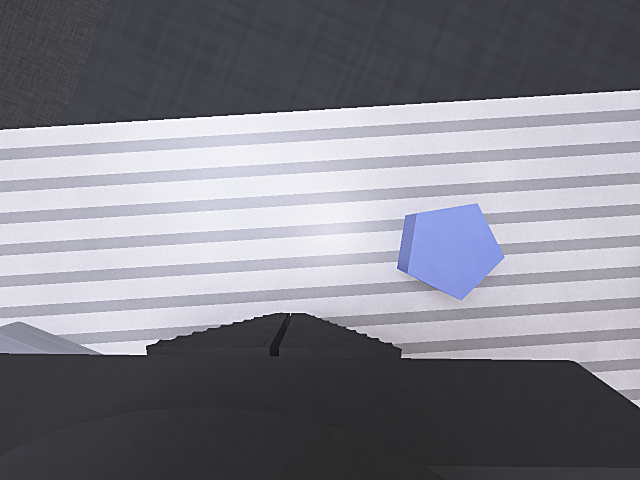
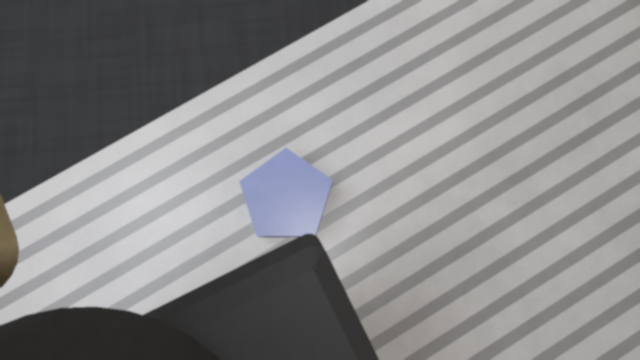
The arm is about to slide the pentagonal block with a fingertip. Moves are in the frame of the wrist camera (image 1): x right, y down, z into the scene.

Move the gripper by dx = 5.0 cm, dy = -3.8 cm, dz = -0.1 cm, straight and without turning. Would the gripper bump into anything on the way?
Yes

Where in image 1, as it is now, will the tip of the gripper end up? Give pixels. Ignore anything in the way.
[419, 231]

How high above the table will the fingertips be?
1.0 cm
